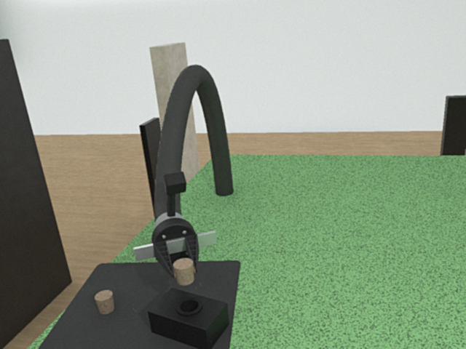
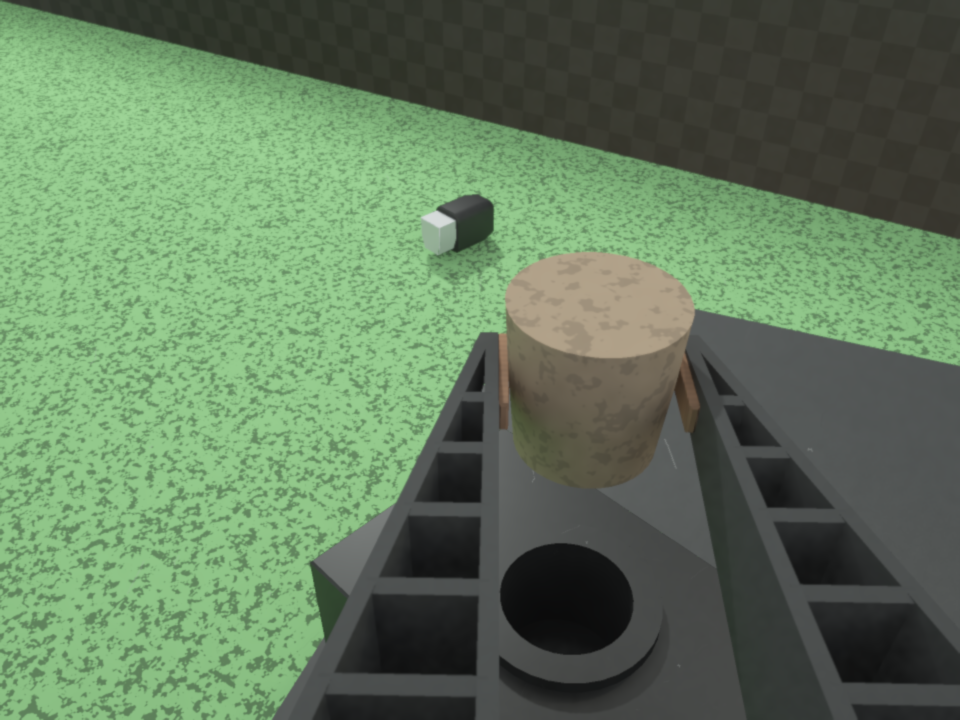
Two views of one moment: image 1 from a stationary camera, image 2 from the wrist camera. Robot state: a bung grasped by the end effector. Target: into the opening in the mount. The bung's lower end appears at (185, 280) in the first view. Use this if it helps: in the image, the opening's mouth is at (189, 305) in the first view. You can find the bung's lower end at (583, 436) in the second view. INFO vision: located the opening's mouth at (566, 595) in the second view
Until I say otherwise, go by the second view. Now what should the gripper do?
It's lined up and straight, so slide it straight in.
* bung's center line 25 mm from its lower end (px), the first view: (183, 265)
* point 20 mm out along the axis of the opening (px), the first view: (187, 294)
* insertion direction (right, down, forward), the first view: [0.08, 0.93, 0.35]
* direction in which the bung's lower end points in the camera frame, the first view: [0.08, 0.93, 0.35]
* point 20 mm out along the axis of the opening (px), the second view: (573, 532)
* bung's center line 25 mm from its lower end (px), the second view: (596, 320)
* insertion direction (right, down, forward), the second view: [0.00, 0.78, 0.62]
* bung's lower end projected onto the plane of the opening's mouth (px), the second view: (566, 596)
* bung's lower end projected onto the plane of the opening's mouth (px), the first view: (189, 305)
